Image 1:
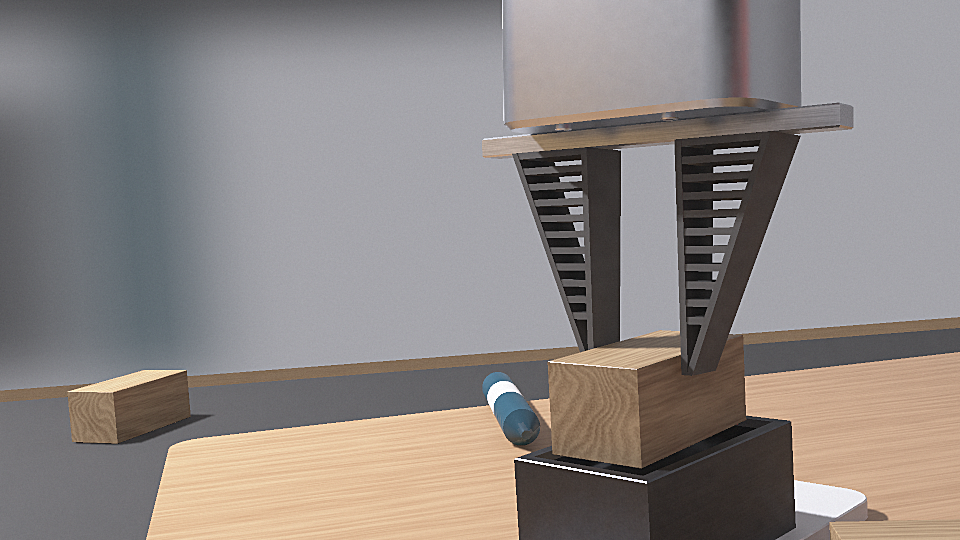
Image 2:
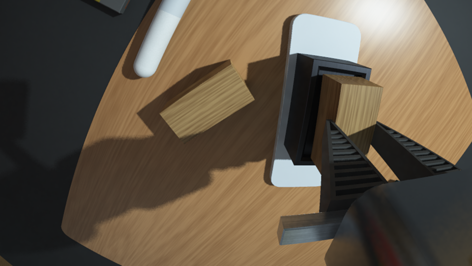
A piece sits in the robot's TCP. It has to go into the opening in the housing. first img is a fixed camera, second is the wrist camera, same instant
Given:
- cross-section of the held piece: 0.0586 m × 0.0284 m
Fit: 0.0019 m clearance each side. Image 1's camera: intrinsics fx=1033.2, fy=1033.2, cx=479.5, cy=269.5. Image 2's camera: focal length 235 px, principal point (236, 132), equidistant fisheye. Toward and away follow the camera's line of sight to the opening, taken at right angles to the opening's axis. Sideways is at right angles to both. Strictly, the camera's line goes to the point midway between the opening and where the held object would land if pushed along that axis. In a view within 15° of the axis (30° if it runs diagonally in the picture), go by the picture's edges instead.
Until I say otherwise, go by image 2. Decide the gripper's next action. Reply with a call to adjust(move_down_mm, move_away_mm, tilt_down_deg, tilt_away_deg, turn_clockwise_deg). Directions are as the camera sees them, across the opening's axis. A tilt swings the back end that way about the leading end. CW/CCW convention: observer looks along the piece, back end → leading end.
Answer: adjust(0.9, -1.1, 0, 1, 3)
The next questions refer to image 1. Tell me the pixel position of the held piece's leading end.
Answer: (653, 436)
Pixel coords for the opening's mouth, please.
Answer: (658, 438)
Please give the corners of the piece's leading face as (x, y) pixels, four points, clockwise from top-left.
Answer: (552, 454), (663, 410), (746, 420), (641, 468)
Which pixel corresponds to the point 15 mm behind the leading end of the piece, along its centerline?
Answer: (651, 385)
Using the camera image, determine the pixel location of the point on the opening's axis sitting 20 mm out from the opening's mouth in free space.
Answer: (654, 369)
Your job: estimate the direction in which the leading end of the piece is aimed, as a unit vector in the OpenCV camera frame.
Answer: [0.06, 0.99, 0.08]
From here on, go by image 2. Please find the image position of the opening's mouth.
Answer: (334, 118)
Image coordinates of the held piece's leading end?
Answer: (336, 118)
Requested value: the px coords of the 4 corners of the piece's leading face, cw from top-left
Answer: (322, 73), (361, 77), (345, 156), (310, 157)
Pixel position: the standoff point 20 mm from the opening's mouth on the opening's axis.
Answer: (347, 130)
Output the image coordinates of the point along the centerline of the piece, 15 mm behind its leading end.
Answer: (346, 127)
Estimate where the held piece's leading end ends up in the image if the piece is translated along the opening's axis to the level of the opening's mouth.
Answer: (335, 118)
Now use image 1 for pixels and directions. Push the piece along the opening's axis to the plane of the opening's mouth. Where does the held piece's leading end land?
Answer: (653, 438)
